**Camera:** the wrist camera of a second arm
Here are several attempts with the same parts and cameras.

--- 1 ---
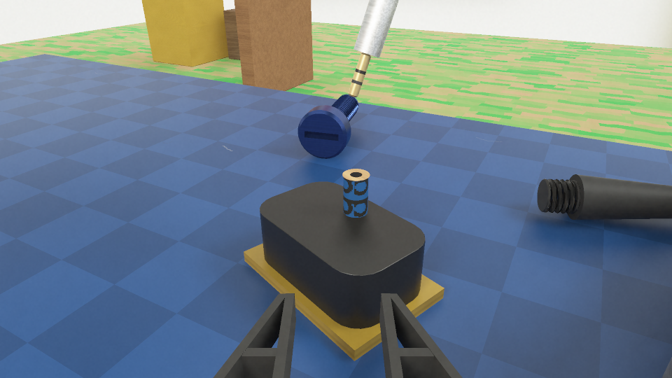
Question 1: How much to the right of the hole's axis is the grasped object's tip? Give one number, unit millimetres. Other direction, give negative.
-1.6

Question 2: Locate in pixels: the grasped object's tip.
(352, 96)

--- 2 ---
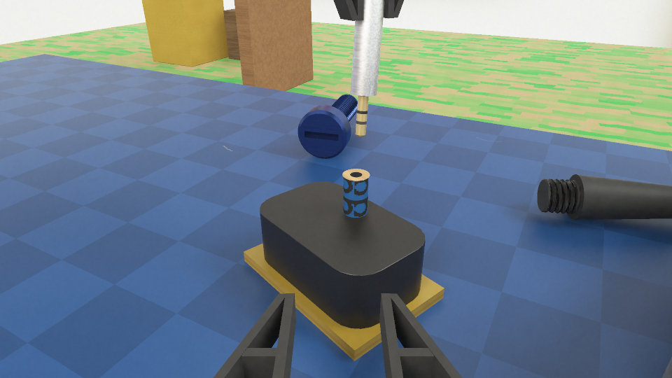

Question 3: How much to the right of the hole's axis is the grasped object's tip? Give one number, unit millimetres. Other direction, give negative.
1.2

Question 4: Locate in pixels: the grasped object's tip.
(360, 135)

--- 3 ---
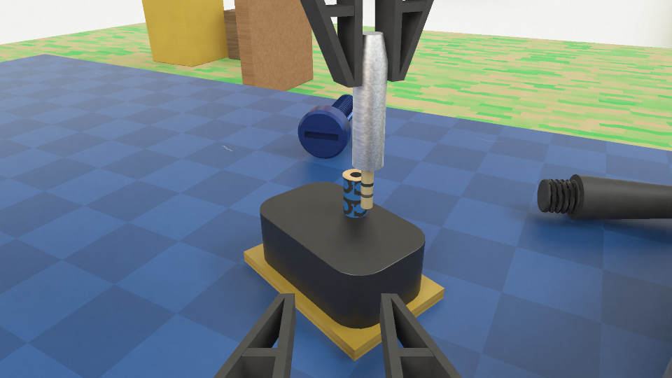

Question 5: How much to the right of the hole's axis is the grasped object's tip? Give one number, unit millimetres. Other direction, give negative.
3.6

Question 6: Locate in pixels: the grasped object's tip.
(366, 207)

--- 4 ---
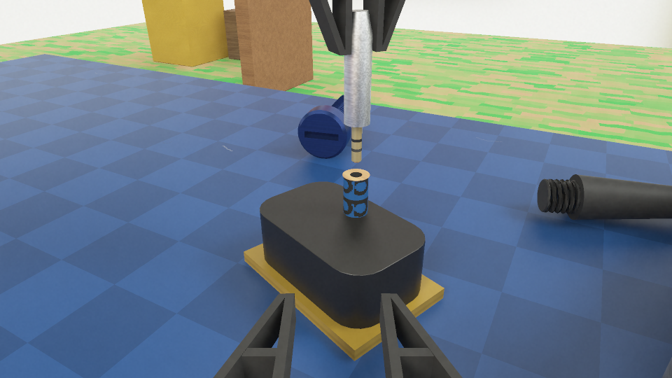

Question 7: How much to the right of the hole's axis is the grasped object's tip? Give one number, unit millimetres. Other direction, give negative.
0.0

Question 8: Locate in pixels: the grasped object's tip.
(356, 161)

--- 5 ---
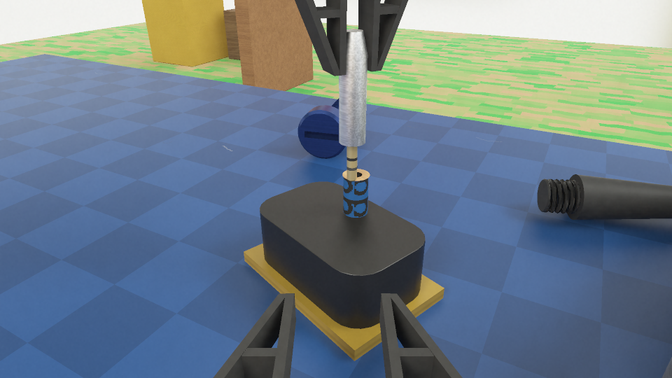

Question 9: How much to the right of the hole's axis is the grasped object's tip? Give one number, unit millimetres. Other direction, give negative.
-1.5

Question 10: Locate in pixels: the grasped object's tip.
(351, 179)

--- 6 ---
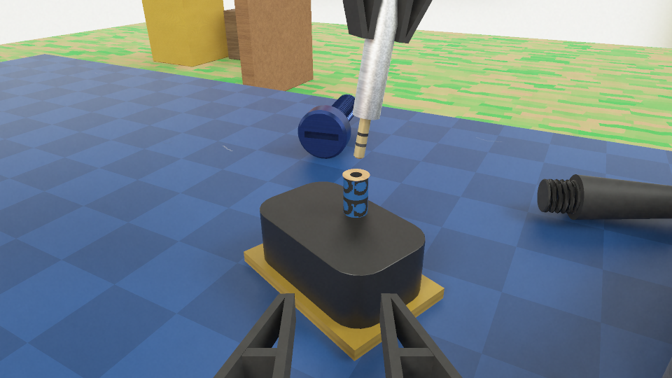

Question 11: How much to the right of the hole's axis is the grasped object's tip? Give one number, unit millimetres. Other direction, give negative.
0.7

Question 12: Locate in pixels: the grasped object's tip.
(358, 157)

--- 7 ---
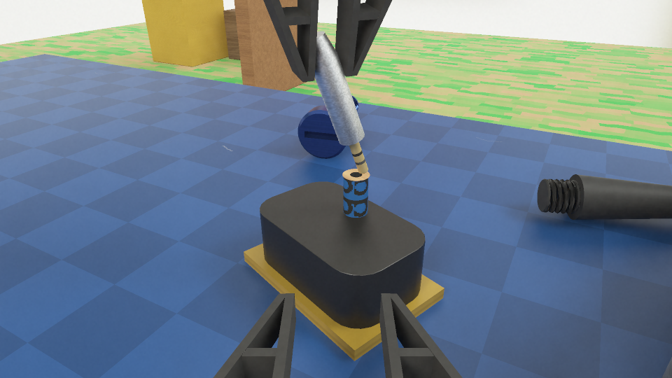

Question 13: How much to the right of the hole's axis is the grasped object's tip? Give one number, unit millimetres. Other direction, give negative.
2.7

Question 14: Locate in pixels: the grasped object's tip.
(363, 171)

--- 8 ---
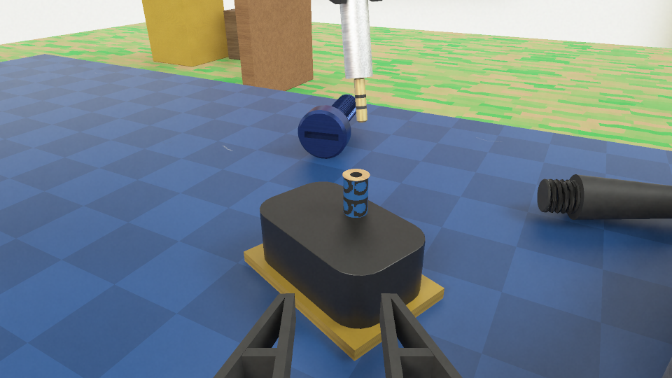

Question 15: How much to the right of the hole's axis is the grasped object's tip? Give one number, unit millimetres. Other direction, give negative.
1.7

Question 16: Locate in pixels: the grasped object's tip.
(362, 121)
